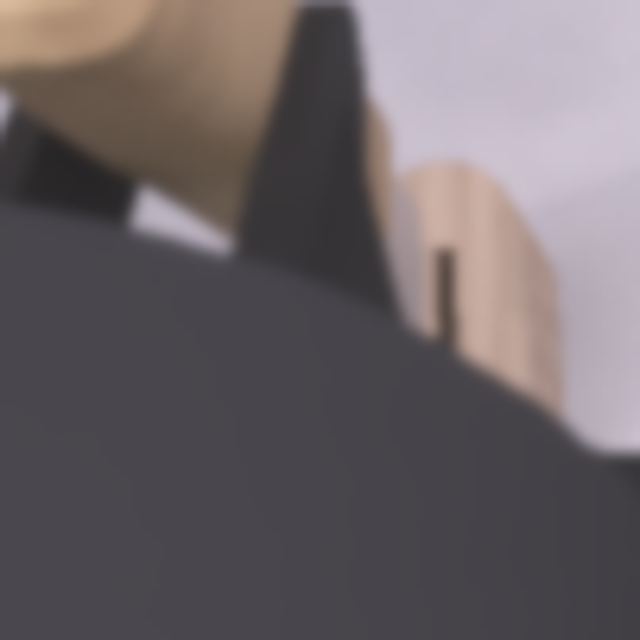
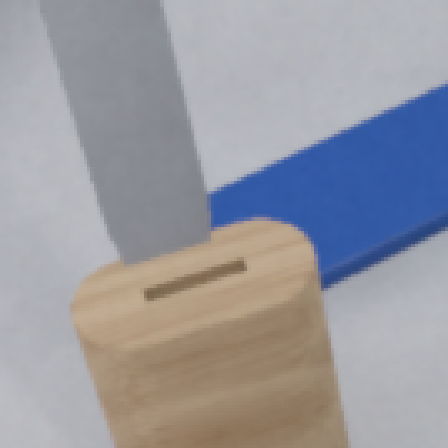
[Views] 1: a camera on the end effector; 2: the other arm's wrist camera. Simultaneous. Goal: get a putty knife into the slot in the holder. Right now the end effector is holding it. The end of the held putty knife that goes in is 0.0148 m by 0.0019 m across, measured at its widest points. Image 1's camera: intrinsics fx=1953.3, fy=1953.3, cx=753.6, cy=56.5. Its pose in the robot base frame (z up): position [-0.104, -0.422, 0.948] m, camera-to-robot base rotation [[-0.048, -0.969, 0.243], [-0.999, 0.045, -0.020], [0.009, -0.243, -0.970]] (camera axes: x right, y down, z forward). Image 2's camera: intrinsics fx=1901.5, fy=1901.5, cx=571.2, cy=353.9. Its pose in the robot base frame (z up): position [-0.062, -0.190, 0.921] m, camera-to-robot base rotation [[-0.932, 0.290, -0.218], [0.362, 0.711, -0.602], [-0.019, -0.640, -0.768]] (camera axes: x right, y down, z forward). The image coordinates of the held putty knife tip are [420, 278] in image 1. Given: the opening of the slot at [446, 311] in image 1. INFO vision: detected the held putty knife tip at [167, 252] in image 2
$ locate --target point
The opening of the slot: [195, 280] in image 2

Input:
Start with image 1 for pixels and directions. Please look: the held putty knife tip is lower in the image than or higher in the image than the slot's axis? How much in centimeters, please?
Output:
0.3 cm higher

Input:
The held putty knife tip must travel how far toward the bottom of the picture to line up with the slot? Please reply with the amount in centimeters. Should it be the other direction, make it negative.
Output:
0.3
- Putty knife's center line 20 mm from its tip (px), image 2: [140, 150]
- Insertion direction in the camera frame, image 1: [-0.01, 0.24, 0.97]
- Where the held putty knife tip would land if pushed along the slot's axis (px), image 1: [431, 288]
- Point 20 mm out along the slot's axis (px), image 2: [170, 184]
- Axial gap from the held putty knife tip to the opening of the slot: 0.9 cm
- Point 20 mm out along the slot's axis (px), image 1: [420, 290]
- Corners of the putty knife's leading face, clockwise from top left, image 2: [123, 263], [209, 237], [211, 241], [125, 267]
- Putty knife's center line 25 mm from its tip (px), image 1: [386, 246]

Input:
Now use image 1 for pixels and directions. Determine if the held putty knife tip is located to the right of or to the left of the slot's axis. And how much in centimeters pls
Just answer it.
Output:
0.2 cm left
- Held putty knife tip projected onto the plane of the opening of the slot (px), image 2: [178, 293]
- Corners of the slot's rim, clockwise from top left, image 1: [432, 248], [454, 246], [460, 376], [438, 378]

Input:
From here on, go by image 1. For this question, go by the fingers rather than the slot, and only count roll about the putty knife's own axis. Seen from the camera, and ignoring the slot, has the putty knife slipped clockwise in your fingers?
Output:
No

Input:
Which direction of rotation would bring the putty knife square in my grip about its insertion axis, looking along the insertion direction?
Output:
Clockwise
